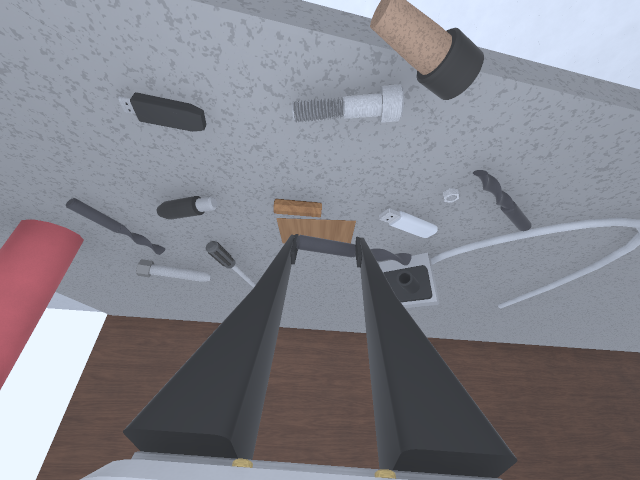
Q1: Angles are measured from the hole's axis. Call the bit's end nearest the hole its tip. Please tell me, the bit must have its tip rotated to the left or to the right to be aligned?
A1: To the left.

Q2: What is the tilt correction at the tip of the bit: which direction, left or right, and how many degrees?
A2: Left, 34°

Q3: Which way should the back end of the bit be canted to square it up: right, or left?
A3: It should be canted right.

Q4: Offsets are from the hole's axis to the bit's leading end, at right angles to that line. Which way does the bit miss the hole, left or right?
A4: right

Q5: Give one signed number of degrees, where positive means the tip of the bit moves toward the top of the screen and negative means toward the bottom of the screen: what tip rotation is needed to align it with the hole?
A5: -3
